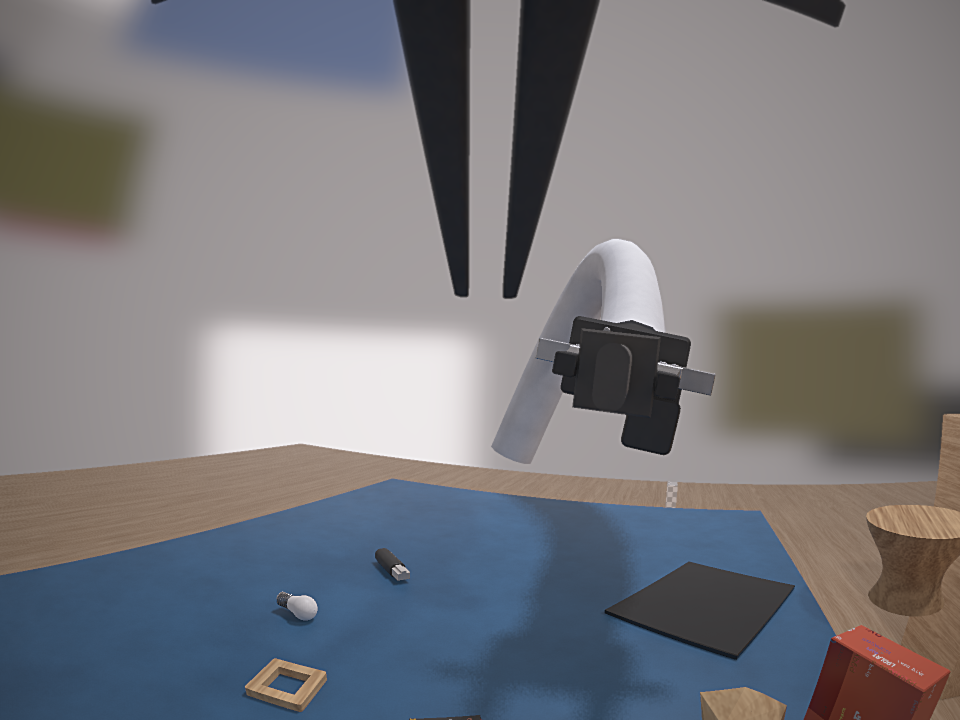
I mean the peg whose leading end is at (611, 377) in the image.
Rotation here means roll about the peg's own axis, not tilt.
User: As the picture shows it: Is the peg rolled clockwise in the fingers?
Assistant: no
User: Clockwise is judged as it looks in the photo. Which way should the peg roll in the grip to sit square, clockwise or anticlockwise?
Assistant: clockwise
